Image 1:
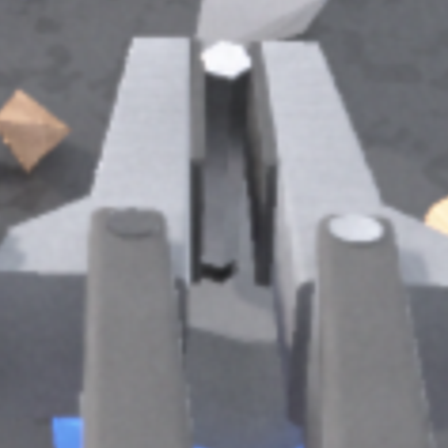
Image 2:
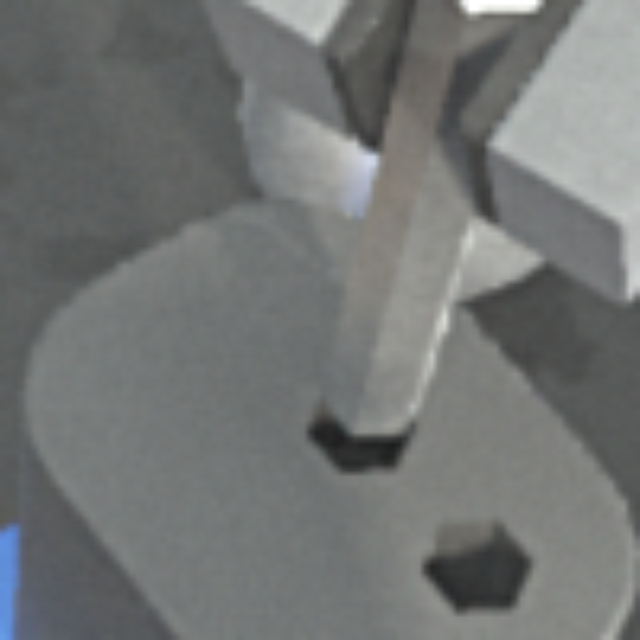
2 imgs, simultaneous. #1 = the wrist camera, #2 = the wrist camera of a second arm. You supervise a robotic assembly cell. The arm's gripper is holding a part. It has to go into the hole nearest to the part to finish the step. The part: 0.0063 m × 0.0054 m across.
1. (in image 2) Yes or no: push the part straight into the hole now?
Yes. It's lined up and straight, so push it straight in.
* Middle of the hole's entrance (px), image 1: (217, 264)
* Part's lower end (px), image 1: (217, 251)
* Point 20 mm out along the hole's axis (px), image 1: (220, 177)
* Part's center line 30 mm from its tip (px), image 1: (223, 111)
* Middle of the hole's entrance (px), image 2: (361, 428)
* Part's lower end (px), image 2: (371, 397)
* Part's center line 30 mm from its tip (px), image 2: (458, 85)
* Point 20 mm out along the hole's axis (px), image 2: (413, 242)
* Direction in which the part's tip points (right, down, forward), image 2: [-0.04, 0.40, 0.91]
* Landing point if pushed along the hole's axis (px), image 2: (363, 427)
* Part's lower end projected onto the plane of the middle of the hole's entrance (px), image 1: (216, 265)

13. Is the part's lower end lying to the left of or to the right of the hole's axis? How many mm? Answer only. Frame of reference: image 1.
0.0 mm

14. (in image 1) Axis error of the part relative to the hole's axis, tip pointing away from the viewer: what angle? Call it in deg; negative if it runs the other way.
0.0

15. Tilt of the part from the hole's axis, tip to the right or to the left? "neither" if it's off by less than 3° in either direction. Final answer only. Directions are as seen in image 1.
neither
